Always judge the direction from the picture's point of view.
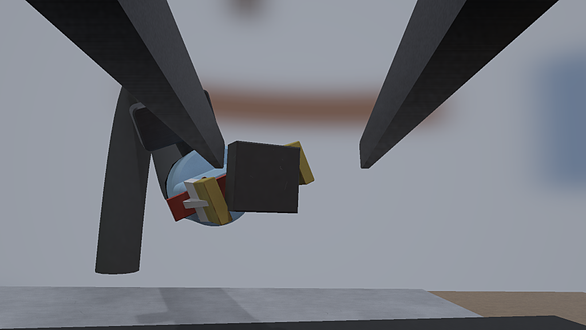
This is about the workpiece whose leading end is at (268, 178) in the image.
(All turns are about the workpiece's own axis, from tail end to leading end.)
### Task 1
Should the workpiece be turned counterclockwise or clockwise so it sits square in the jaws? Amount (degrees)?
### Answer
27° counterclockwise

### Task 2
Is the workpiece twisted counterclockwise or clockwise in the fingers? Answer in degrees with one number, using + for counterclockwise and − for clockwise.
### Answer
-27
